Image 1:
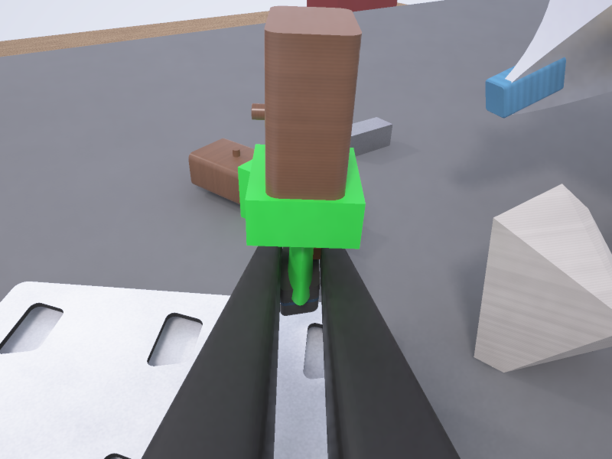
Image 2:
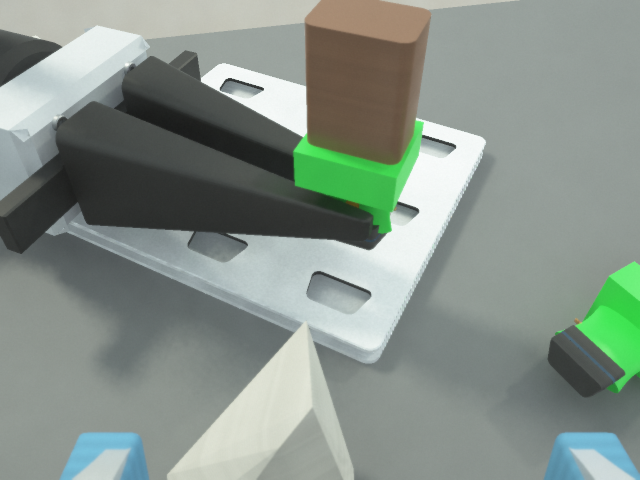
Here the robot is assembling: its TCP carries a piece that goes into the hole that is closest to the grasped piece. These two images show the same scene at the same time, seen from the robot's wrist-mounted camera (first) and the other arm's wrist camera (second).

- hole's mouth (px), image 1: (326, 350)
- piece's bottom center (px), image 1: (299, 292)
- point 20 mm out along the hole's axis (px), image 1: (330, 299)
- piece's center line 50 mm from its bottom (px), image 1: (307, 115)
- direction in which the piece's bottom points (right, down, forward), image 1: [-0.04, 0.82, 0.57]
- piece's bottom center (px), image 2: (354, 234)
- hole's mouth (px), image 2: (336, 293)
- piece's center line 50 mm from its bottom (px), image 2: (363, 91)
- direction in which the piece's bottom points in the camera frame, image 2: [0.00, 0.68, 0.73]
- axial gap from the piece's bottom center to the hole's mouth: 20 mm
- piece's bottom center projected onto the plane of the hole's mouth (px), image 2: (351, 277)
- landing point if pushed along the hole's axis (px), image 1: (298, 344)
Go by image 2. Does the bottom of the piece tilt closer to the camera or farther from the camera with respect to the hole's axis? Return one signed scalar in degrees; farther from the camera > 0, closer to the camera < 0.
1
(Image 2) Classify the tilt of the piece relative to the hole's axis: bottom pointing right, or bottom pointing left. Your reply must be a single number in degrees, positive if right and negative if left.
1
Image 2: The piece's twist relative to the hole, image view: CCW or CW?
CCW
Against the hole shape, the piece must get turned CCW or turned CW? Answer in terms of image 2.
CW
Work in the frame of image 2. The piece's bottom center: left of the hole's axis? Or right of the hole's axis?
right
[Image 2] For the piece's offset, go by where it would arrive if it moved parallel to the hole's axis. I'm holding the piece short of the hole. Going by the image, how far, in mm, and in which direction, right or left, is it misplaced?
5 mm, right
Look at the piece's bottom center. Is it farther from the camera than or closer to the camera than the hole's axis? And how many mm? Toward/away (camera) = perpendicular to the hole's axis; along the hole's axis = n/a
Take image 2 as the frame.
farther, 7 mm
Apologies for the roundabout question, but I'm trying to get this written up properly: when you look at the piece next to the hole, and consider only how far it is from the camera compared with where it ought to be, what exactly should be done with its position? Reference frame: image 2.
Move it closer to the camera
